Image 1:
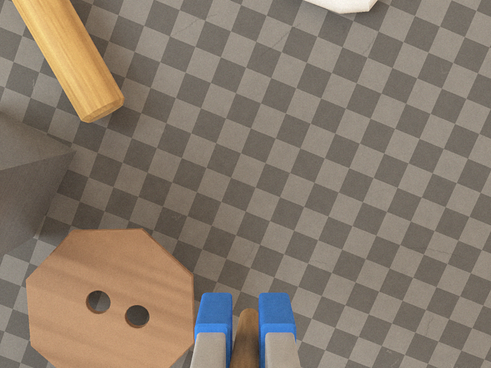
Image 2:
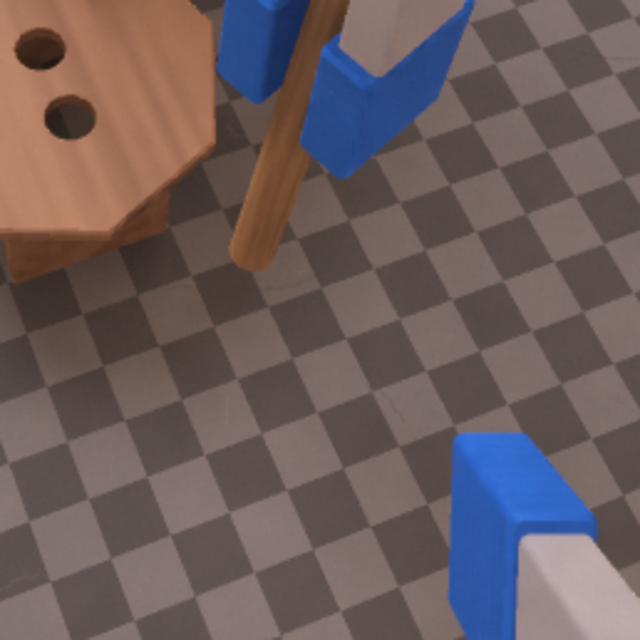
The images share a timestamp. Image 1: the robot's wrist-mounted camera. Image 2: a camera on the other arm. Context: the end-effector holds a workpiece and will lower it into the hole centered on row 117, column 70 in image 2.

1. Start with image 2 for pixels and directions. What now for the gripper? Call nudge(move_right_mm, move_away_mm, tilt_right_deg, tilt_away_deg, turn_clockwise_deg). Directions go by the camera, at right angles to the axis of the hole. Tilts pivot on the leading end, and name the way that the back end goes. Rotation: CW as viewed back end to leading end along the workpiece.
nudge(-23.9, 20.1, -6, -9, 0)
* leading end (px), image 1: [249, 318]
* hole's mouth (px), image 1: [137, 316]
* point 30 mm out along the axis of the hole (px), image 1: [111, 367]
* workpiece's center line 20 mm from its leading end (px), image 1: [247, 335]
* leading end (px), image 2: [251, 252]
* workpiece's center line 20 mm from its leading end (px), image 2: [286, 152]
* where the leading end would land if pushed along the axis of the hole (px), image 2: [248, 269]
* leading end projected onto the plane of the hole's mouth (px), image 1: [249, 311]
